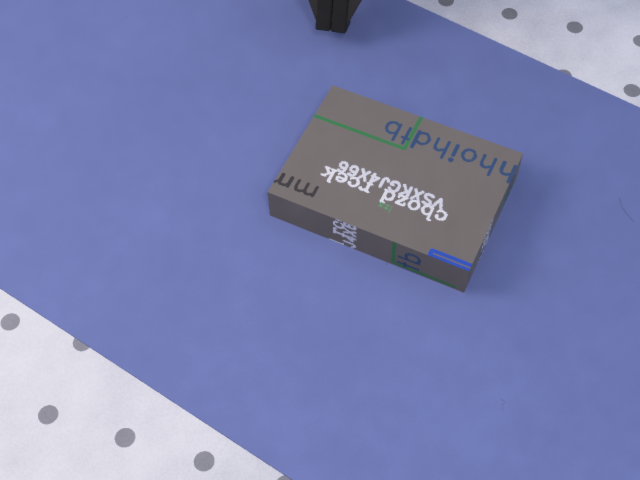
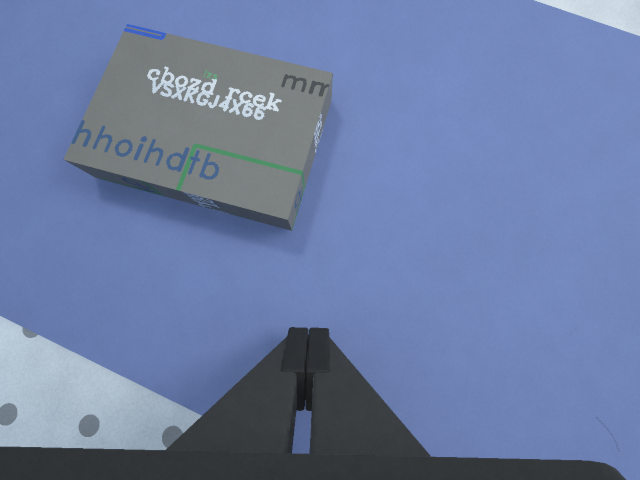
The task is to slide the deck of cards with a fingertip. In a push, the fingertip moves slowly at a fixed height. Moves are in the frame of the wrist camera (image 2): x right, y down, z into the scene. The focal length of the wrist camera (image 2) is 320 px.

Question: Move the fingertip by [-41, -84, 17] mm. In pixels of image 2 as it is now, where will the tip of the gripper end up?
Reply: [211, 132]

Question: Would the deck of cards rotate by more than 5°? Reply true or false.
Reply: true
